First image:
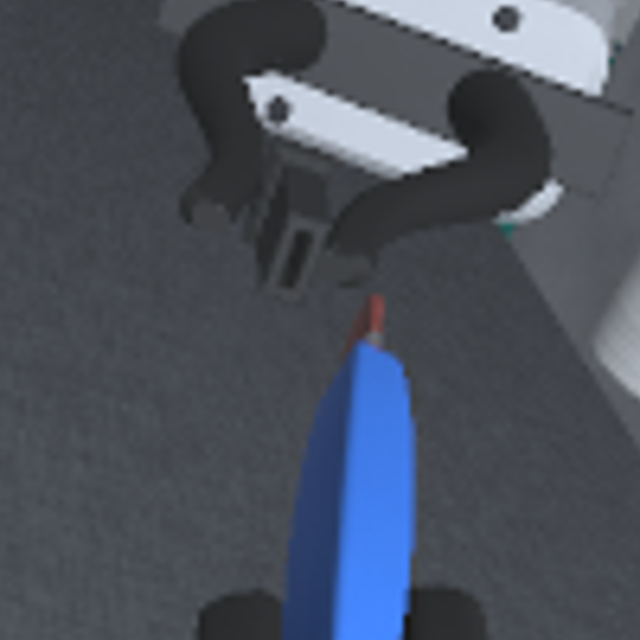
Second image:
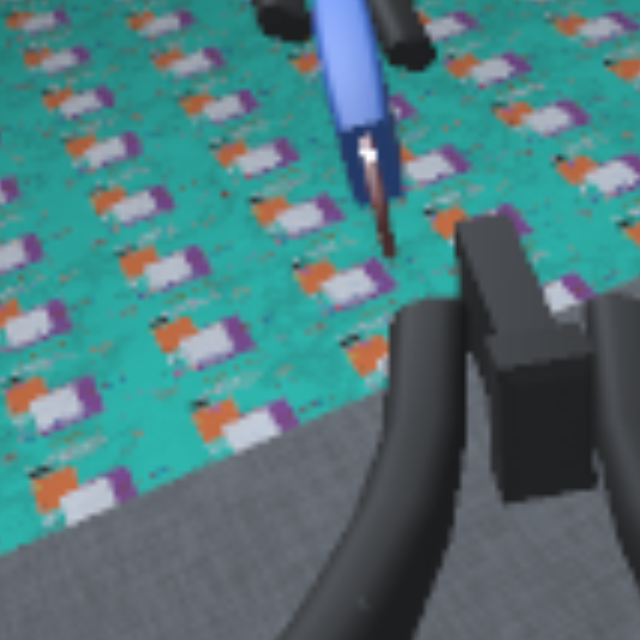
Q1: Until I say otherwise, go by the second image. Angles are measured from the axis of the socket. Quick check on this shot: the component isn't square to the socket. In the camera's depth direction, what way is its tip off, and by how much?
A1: Toward the camera, 7°
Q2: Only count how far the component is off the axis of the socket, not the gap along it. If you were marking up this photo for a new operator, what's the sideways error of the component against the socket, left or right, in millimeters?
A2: Left, 8.5 mm
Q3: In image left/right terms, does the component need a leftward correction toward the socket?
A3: No
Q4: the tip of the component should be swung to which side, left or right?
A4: right
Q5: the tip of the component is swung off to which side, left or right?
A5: left
